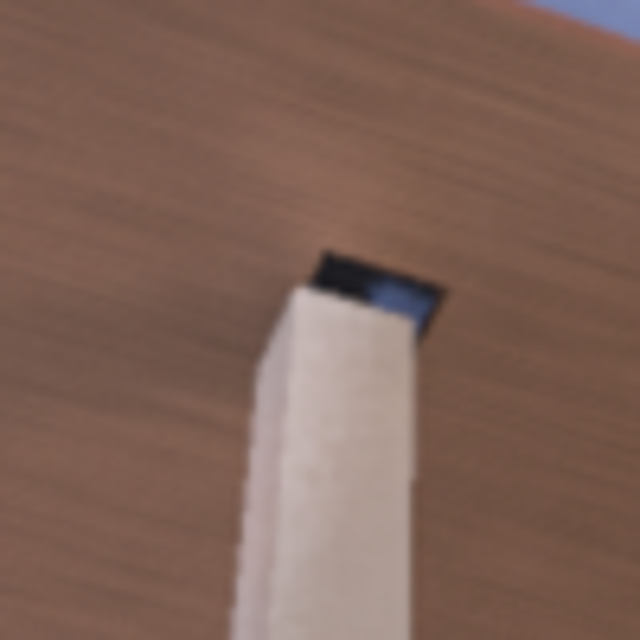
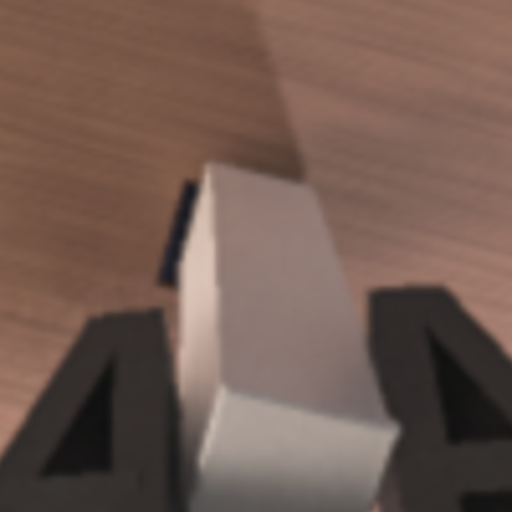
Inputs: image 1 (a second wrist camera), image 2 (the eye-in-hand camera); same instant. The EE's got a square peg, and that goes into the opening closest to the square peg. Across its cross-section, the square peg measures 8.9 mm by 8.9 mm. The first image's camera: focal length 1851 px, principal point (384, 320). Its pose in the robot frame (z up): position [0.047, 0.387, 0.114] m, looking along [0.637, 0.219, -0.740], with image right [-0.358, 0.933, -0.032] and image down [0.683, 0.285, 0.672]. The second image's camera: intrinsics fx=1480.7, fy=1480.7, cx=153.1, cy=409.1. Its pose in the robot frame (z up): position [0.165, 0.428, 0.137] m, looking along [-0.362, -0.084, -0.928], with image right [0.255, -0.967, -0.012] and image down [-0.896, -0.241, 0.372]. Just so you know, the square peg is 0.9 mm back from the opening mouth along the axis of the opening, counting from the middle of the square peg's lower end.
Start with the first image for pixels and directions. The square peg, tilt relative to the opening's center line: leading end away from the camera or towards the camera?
Towards
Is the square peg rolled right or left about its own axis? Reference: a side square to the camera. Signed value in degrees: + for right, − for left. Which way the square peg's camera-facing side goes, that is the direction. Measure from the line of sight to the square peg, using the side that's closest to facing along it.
17
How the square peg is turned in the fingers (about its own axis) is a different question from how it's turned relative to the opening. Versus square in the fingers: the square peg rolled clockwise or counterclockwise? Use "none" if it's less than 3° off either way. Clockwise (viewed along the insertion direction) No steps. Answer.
Clockwise
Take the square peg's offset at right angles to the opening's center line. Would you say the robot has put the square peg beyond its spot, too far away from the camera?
Yes
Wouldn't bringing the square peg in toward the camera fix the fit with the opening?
Yes
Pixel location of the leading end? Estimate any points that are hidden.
(335, 342)
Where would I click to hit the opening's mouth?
(364, 315)
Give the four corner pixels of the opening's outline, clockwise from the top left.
(324, 248), (451, 288), (402, 377), (280, 341)
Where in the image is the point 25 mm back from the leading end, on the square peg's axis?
(319, 618)
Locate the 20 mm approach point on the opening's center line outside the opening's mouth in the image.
(352, 521)
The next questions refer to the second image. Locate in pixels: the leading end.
(246, 224)
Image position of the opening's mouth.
(223, 246)
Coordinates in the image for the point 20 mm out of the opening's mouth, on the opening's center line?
(232, 320)
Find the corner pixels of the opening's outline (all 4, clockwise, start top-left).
(183, 178), (294, 207), (261, 312), (154, 285)
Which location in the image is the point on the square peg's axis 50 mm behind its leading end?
(278, 440)
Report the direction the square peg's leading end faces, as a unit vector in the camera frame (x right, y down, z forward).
[0.03, -0.35, 0.94]
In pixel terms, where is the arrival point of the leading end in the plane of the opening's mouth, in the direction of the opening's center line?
(246, 221)
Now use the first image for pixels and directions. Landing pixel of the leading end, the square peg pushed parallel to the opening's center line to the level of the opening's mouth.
(335, 334)
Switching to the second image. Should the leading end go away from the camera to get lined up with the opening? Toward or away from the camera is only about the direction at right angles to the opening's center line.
Yes
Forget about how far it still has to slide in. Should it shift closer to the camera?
No
